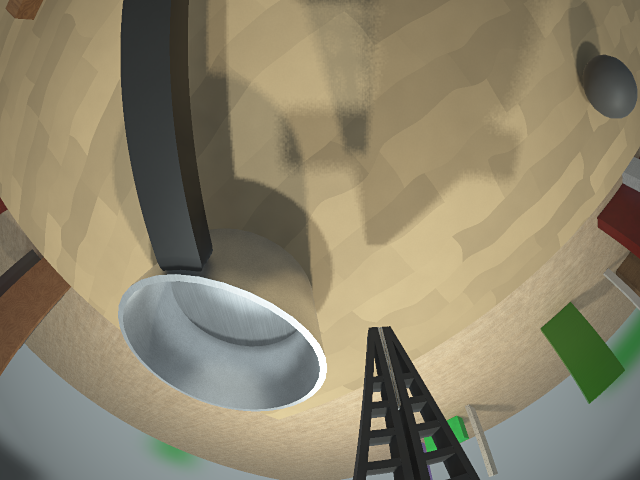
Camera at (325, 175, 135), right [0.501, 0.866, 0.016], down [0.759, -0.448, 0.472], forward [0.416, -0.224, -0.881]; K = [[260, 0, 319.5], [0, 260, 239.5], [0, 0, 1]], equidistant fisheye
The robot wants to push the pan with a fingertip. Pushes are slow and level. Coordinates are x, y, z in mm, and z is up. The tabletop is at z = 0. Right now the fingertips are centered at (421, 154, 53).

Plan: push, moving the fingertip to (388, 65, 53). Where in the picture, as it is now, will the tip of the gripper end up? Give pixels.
(200, 346)

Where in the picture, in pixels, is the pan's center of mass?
(225, 310)

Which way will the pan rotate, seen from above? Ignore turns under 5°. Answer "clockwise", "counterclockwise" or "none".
none
